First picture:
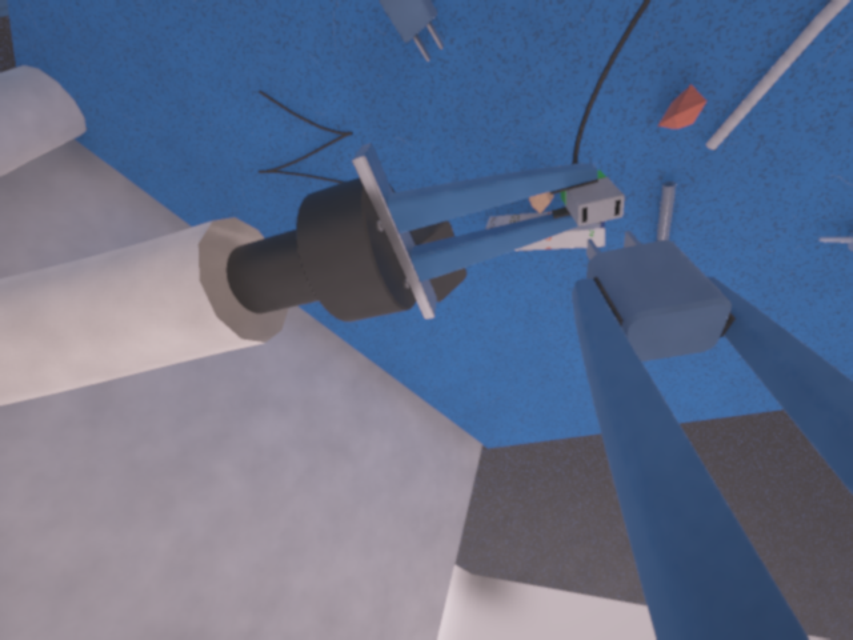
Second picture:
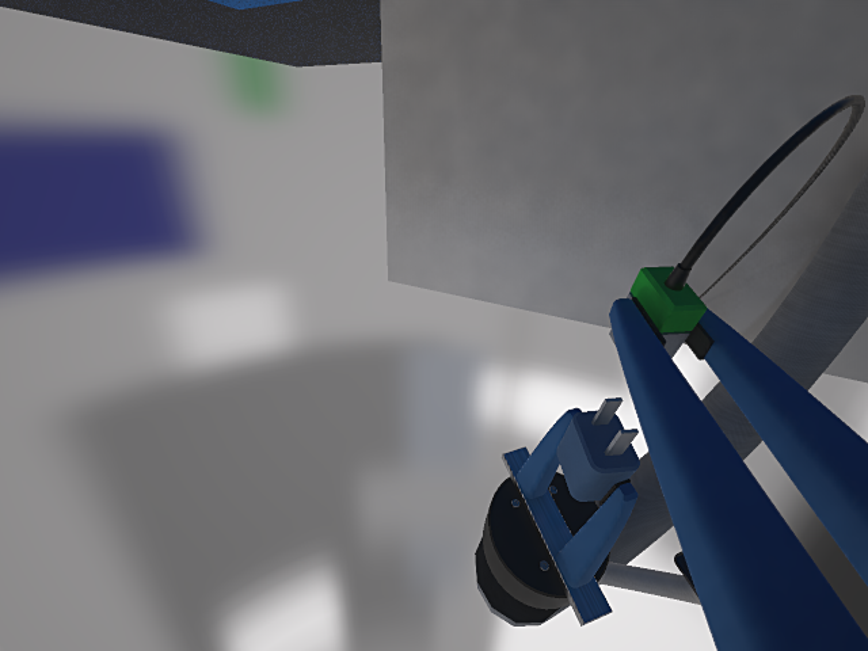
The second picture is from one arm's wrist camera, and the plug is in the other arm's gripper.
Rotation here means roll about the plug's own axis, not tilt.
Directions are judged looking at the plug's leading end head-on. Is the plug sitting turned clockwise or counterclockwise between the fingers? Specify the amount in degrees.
12.7° clockwise
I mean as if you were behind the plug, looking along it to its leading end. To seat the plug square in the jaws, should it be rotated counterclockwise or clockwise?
clockwise
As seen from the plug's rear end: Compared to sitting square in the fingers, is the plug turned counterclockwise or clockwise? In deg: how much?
12.7° counterclockwise
